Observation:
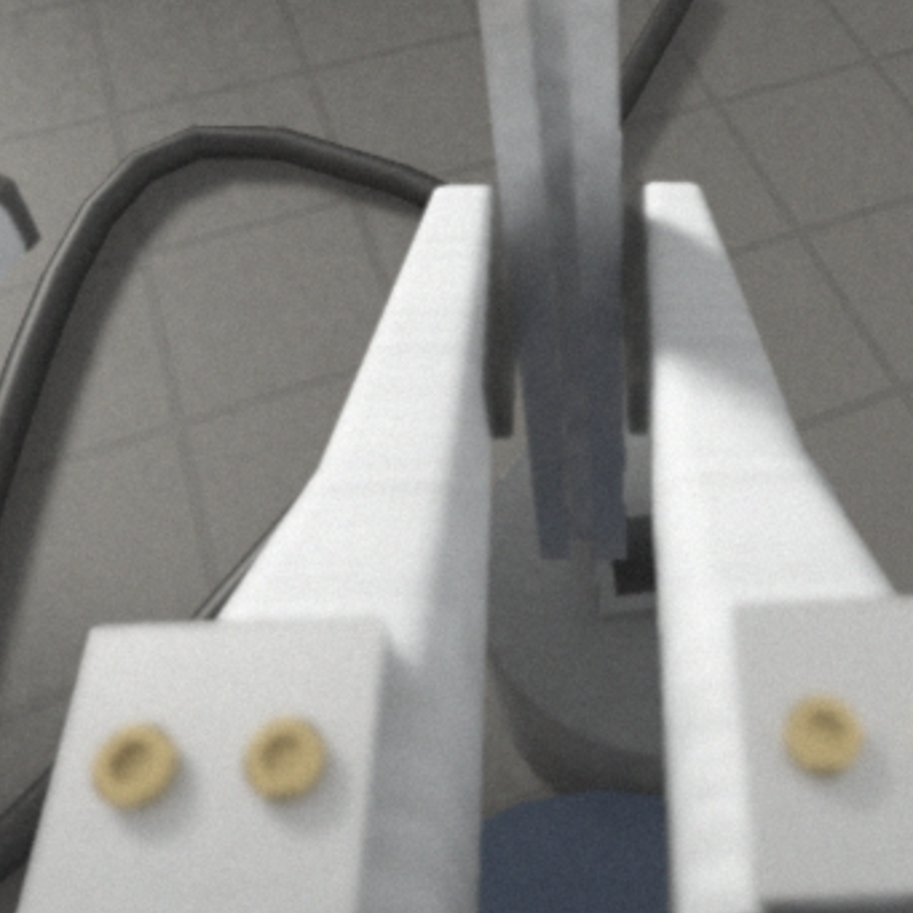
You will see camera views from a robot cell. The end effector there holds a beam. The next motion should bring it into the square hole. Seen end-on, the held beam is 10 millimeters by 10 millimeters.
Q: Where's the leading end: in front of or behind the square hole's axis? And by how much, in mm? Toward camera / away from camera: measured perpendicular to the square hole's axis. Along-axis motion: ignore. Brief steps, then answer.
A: Leading end at x=584, y=522, square hole at x=652, y=552
Gap along the axis ≈ 11.5 mm
Pushed straight in, it lands at x=584, y=564
Its miss has a component of 15.0 px toward the viewer
Scale that way ≈ 7.38 px/mm
Offset = 15.0 / 7.38 = 2.0 mm
=> In front, 2.0 mm
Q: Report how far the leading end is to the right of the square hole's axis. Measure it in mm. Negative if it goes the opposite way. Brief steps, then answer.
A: Leading end at x=584, y=522, square hole at x=652, y=552
Gap along the axis ≈ 11.5 mm
Pushed straight in, it lands at x=584, y=564
Its miss has a component of 66.6 px to the left
Scale that way ≈ 7.88 px/mm
Offset = 66.6 / 7.88 = 8.5 mm
=> -8.5
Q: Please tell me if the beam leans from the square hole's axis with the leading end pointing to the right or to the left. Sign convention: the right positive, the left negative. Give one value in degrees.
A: +3
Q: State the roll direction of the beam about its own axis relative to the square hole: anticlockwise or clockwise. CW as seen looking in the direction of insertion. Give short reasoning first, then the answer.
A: Across its leading end, its midline runs from x=542, y=523 to x=627, y=522
Matched to the square hole, that would run from x=542, y=528 to x=626, y=517
So it's rolled about 8° clockwise
=> Clockwise
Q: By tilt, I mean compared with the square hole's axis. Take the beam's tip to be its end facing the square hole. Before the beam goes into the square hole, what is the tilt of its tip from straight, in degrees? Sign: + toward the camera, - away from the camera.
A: +7°
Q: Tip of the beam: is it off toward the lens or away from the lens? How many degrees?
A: Toward the lens, 7°
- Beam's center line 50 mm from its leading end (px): x=565, y=206
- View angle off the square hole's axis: 25°
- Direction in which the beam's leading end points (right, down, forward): [-0.02, 0.73, 0.69]
